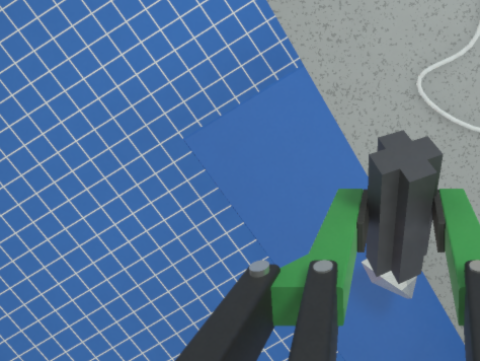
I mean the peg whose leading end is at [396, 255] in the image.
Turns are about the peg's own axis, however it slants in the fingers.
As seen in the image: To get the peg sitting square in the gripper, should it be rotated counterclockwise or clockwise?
Clockwise
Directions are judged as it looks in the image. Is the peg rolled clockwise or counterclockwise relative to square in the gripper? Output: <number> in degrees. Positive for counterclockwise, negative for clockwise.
28
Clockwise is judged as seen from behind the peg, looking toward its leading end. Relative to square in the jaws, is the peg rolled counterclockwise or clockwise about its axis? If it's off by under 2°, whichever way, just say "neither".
Counterclockwise
